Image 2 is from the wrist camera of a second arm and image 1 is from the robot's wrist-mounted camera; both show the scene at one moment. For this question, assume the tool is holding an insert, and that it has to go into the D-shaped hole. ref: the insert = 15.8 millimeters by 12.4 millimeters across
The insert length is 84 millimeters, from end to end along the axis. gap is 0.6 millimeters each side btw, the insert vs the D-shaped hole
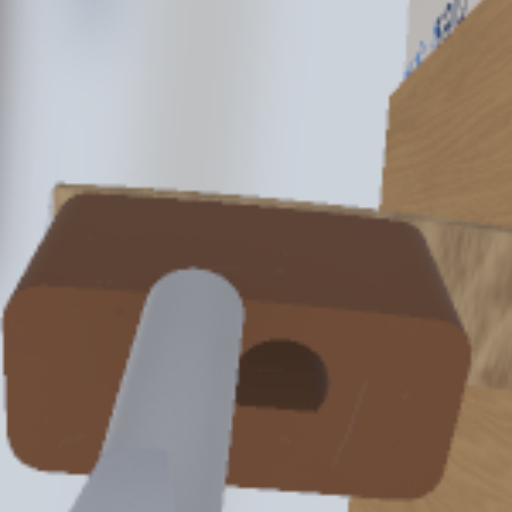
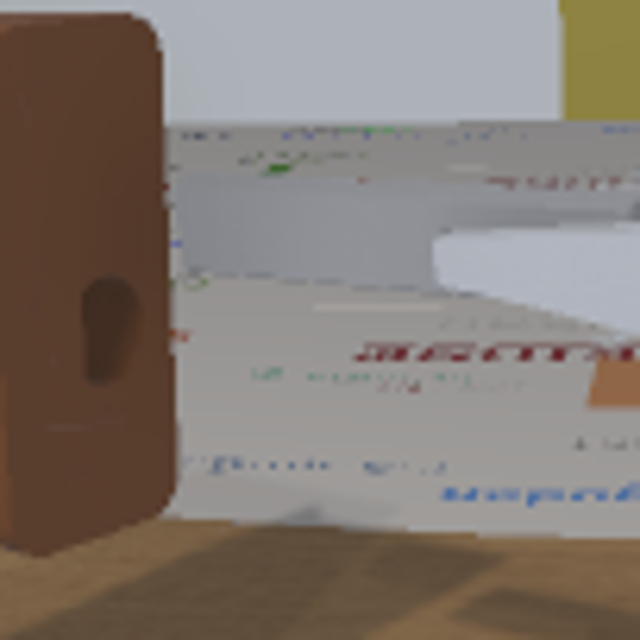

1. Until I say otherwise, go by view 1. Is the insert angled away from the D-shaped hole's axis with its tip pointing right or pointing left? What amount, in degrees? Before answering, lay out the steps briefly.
Tip at (194, 313)
30 mm back along its center line: (173, 417)
If it were straight, that would be at (181, 408)
The difference has a component of 8.5 px left
At about 7.51 px/mm, that's 8.5 / 7.51 = 1.1 mm
Its tail end leans asin(1.1 / 30) = 2° that way, so its tip points right
Answer: Right, 2°

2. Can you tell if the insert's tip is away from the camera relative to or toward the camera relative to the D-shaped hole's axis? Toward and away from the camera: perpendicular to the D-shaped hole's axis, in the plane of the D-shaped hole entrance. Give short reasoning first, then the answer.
View 1: tip at (194, 313), D-shaped hole at (279, 383)
View 2: tip at (197, 221), D-shaped hole at (106, 330)
Let g be the gap along the axis, d the offset away from view 1's camera, and s the offset to the right in view 1
s ≈ -14.6 mm
In view 1 it looks -11.8 mm out along the axis: 0.49 g + 0.87 d + 0.08 s = -11.8
In view 2 it looks 11.6 mm out along the axis: 0.72 g - 0.65 d + 0.23 s = 11.6
Solving: g = 6.5 mm, d = -15.9 mm
Answer: Toward

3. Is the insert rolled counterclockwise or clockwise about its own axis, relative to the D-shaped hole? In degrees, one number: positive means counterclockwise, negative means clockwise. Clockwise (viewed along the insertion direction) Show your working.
Across its tip, its midline runs from (145, 312) to (243, 314)
Matched to the D-shaped hole, that would run from (145, 308) to (243, 318)
So it's rolled about 5° counterclockwise
Answer: 5

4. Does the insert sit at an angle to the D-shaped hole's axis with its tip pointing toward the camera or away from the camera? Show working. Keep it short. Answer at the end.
Tip at (194, 313)
30 mm back along its center line: (173, 417)
If it were straight, that would be at (181, 408)
The difference has a component of 9.3 px away from the camera
At about 6.45 px/mm, that's 9.3 / 6.45 = 1.4 mm
Its tail end leans asin(1.4 / 30) = 3° that way, so its tip points toward the camera
Answer: Toward
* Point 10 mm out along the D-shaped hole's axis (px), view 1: (281, 412)
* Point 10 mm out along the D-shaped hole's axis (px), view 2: (153, 338)
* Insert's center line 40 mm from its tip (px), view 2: (393, 235)
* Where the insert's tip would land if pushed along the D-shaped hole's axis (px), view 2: (167, 218)
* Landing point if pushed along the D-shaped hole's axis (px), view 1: (196, 296)

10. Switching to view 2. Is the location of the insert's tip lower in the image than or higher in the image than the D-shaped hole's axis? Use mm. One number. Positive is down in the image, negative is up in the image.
-18.7

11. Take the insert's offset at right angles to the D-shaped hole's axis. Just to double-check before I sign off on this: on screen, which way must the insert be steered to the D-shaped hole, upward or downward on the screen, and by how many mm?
Downward, 18.7 mm
